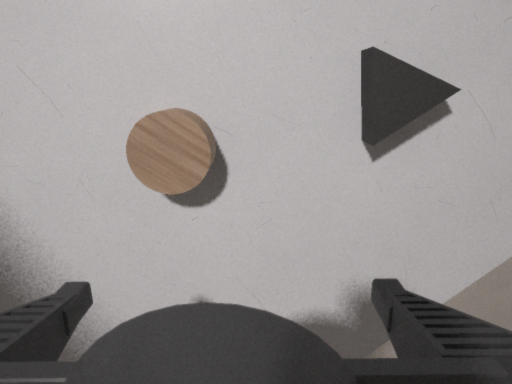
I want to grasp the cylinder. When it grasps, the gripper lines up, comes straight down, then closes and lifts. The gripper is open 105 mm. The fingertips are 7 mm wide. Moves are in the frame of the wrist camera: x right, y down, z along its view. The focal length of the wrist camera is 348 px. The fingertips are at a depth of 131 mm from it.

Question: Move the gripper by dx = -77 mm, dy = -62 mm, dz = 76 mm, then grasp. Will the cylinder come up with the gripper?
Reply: No

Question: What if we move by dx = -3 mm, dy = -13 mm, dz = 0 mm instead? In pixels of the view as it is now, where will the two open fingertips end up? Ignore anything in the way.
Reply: (83, 258) and (362, 255)

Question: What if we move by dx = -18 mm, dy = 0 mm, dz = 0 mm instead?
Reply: (44, 292) and (323, 289)

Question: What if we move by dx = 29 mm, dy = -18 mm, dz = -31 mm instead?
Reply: (141, 261) and (505, 257)

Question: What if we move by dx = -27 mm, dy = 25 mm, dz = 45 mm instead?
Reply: (80, 316) and (288, 314)
